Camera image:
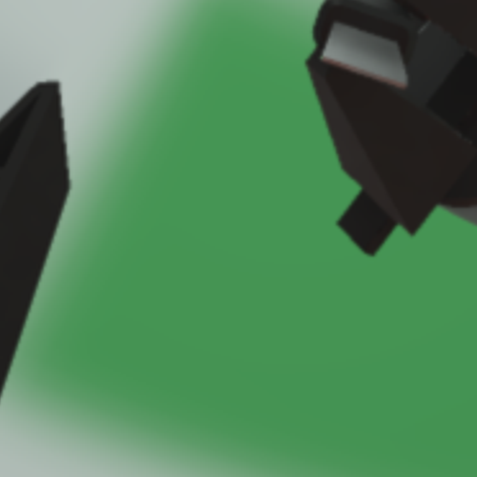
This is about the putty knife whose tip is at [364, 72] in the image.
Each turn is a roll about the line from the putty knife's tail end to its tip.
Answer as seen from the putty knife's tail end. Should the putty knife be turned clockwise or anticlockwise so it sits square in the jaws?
anticlockwise
